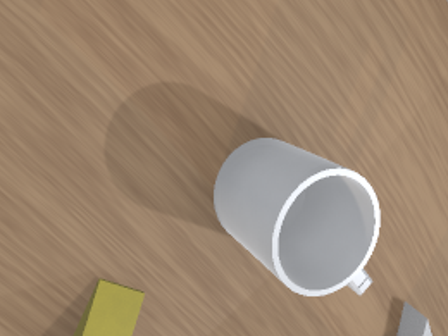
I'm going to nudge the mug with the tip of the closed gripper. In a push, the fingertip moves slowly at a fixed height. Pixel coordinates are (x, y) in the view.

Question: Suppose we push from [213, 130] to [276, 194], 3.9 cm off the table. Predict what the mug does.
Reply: It slides along with almost no turn.
